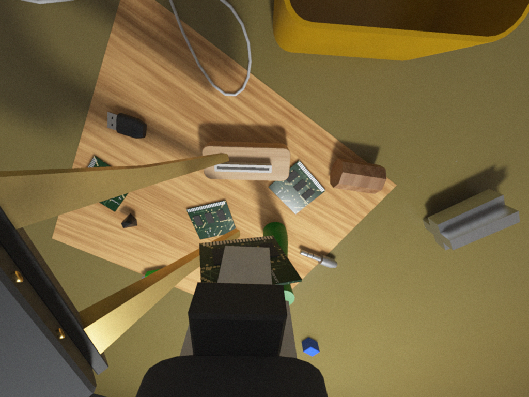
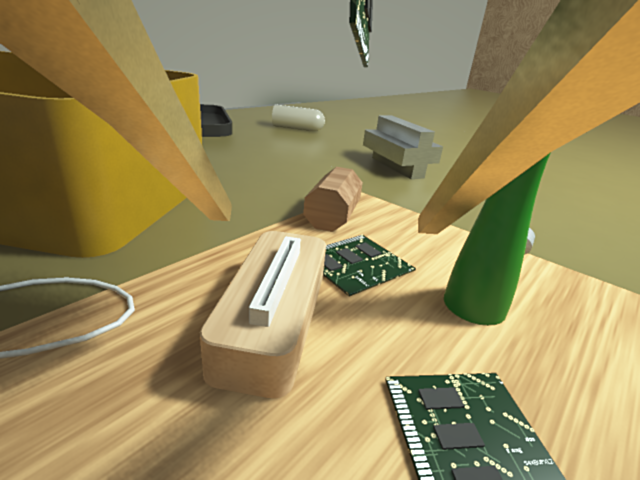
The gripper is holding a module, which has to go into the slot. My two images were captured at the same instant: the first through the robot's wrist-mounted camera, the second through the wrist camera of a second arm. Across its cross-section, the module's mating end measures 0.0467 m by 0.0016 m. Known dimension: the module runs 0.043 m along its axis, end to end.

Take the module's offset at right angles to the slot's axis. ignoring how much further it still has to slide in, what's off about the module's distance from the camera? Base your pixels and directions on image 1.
it's too far
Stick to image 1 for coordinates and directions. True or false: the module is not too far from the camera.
False
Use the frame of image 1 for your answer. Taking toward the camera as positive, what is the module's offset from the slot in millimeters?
-21 mm
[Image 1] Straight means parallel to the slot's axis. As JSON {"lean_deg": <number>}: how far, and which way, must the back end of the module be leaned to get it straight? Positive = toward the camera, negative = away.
{"lean_deg": -8.4}
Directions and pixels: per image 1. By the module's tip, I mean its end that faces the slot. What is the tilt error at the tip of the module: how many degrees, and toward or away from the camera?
8.4° away from the camera
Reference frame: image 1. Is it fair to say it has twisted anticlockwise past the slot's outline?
No
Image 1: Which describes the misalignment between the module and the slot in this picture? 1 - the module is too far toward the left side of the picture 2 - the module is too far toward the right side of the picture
2
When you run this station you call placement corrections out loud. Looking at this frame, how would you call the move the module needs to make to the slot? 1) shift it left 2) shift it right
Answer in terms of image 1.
1
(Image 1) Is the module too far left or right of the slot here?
right
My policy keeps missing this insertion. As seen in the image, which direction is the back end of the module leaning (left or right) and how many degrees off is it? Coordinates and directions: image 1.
Right, 14.2 degrees
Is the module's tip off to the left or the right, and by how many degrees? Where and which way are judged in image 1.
The left, 14.2°
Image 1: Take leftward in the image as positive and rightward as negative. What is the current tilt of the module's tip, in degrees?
14.2°
